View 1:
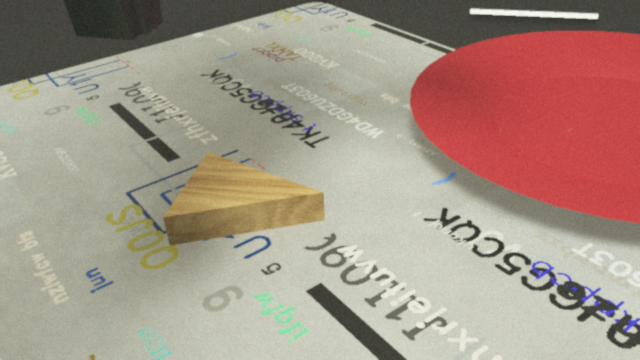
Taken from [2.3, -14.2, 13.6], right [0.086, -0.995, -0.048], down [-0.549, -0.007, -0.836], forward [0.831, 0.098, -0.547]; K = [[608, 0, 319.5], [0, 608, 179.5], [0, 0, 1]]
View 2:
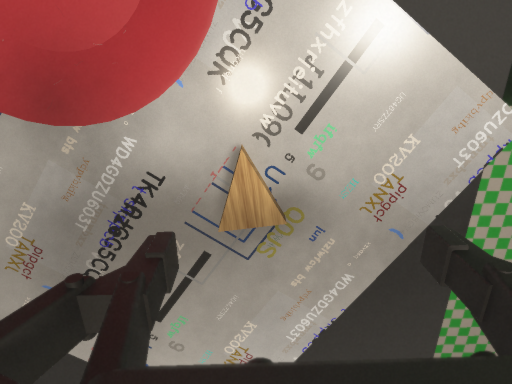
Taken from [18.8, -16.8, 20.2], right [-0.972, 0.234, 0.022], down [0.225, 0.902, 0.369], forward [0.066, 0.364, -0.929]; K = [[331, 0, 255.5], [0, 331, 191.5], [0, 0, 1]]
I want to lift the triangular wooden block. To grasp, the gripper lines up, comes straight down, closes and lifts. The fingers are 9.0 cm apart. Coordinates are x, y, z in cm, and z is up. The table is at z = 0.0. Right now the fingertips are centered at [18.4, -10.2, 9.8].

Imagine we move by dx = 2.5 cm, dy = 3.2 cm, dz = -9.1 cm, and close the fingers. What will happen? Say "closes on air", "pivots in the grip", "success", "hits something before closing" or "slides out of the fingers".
success
